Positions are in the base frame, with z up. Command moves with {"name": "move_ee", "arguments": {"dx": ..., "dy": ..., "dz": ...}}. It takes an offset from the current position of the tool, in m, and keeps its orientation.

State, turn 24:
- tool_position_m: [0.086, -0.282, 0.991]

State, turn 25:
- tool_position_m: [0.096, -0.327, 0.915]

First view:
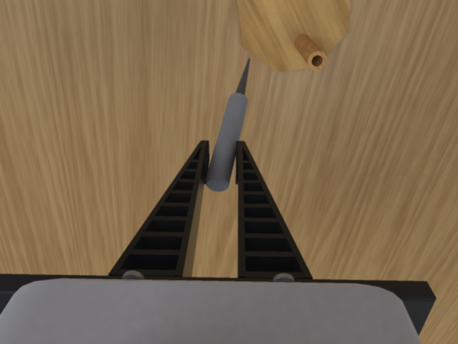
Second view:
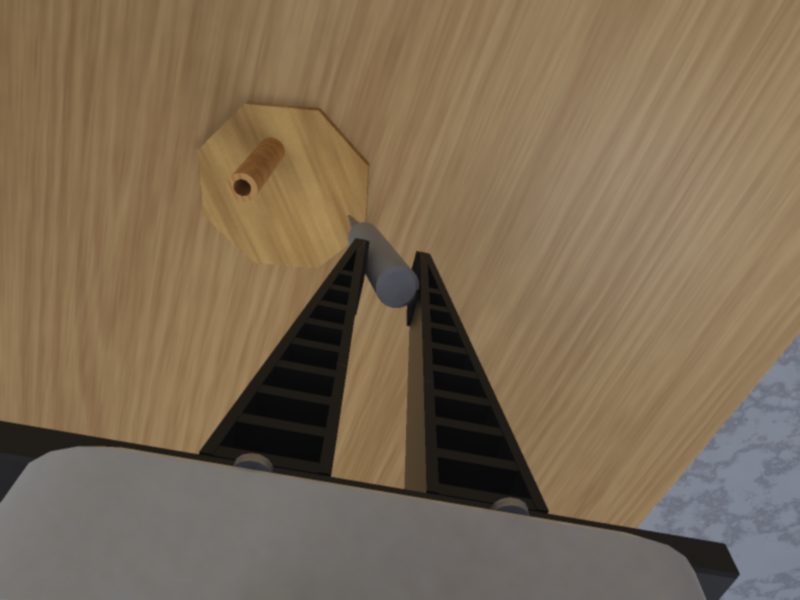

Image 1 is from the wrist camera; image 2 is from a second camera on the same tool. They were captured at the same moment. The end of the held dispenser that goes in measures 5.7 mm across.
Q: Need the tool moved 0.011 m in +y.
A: {"name": "move_ee", "arguments": {"dx": 0.000, "dy": 0.011, "dz": 0.000}}
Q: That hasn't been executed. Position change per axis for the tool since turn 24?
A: [0.010, -0.045, -0.076]
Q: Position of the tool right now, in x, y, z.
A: [0.096, -0.327, 0.915]
